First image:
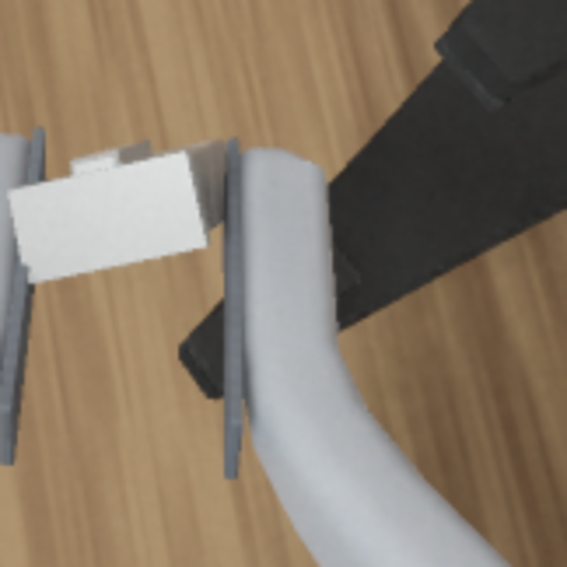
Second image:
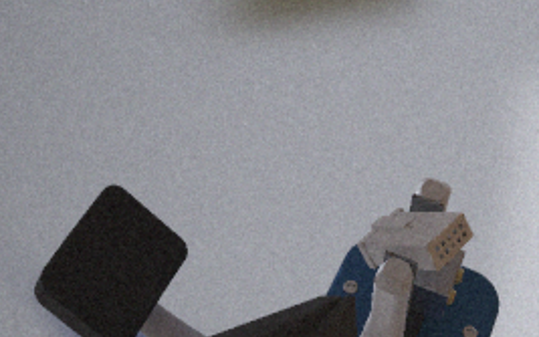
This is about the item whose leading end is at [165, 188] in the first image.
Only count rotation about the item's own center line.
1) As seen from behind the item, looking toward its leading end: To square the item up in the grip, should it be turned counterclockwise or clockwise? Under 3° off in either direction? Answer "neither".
Clockwise

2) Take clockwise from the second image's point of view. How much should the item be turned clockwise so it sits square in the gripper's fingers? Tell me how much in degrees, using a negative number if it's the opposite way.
-16

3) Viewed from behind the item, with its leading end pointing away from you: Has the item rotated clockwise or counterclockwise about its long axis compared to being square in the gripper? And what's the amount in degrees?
Counterclockwise, 16°

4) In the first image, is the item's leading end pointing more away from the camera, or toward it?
Away
